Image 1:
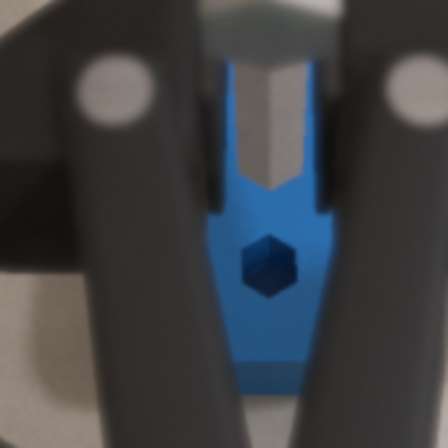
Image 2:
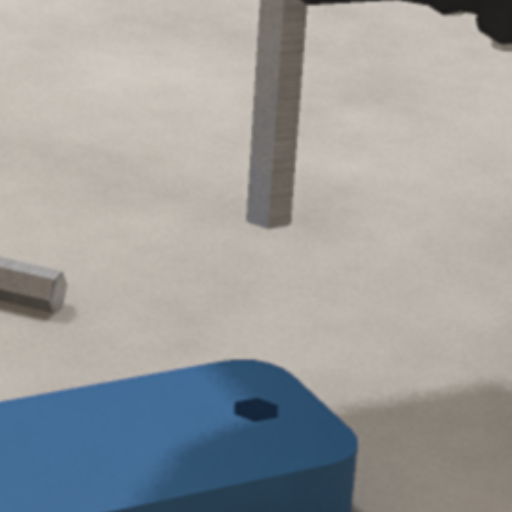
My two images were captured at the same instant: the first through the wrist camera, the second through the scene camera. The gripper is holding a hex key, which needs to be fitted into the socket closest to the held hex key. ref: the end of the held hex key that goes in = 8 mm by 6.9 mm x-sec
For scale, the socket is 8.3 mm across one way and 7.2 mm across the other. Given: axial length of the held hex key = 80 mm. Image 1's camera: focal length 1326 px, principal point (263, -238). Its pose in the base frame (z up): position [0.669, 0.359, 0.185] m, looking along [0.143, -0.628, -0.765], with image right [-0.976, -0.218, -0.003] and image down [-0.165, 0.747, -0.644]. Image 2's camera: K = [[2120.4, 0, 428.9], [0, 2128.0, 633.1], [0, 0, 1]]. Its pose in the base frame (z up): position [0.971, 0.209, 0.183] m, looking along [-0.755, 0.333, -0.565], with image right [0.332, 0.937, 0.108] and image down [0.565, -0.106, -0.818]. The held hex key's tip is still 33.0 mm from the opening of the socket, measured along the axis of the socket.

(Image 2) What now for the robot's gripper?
It's lined up and straight, so slide it straight in.
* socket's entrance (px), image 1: (268, 265)
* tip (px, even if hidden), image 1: (269, 156)
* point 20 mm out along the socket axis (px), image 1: (268, 204)
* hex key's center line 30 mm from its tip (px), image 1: (269, 18)
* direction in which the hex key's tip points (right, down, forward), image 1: [0.00, 0.64, 0.76]
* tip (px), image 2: (268, 220)
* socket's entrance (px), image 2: (256, 409)
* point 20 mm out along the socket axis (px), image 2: (264, 297)
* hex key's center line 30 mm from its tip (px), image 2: (281, 28)
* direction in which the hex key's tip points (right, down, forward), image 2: [-0.11, 0.82, 0.57]
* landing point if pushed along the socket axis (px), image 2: (255, 409)
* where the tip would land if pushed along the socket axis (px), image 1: (269, 265)
